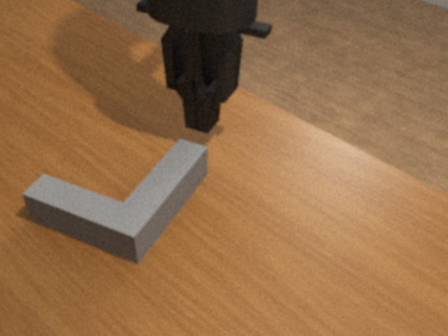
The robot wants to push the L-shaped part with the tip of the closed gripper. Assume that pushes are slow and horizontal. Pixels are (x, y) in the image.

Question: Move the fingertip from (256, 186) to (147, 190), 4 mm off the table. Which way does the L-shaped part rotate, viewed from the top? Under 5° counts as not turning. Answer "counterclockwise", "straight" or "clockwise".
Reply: counterclockwise
